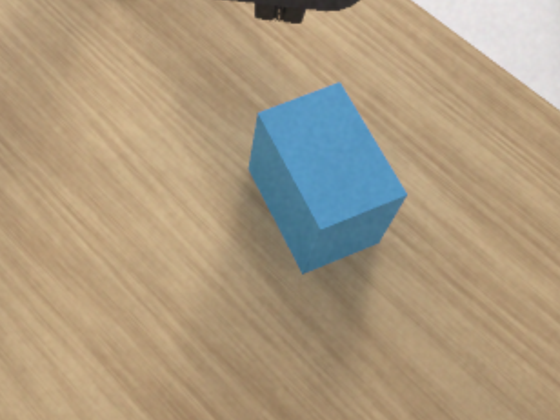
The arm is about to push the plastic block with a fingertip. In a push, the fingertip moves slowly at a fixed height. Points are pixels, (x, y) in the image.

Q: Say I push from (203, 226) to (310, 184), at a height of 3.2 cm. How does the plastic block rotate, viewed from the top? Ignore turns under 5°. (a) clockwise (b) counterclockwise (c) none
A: c
